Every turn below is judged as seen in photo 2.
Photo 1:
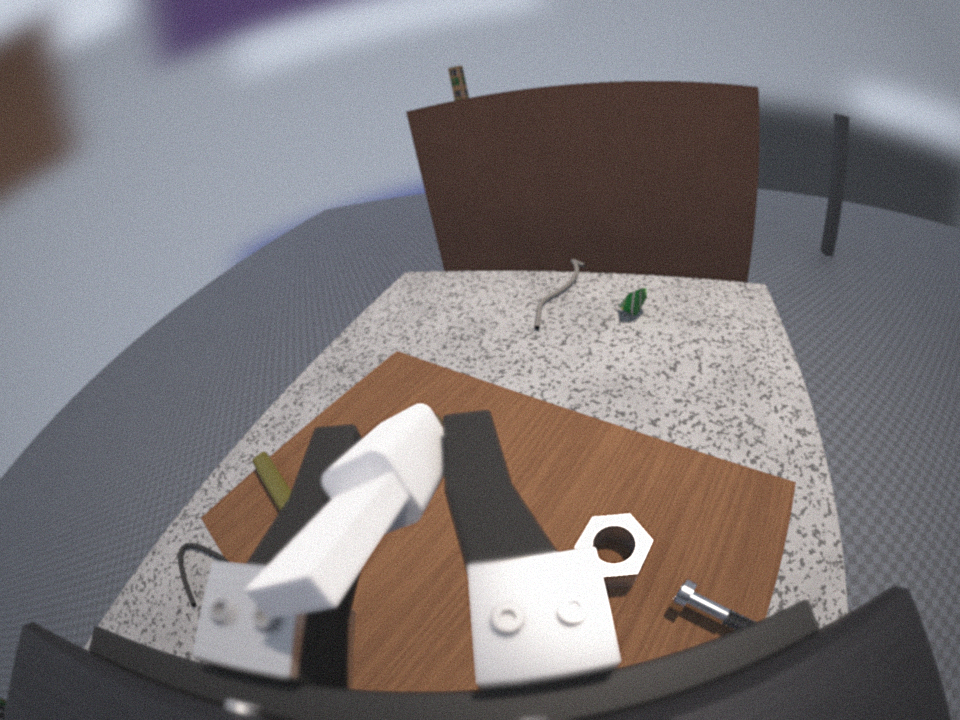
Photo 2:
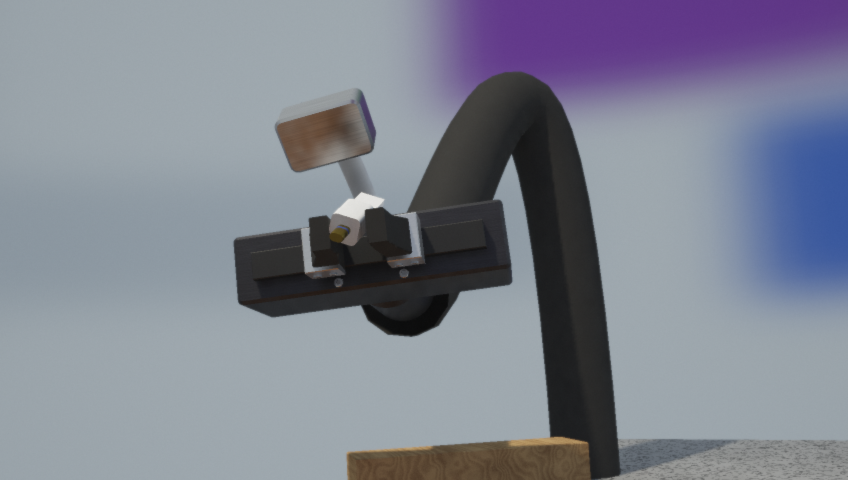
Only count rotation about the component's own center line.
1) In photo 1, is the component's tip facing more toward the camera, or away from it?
Away
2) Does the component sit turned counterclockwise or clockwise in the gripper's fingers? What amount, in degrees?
Clockwise, 23 degrees
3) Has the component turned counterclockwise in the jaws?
No
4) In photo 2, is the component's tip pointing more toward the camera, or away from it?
Toward
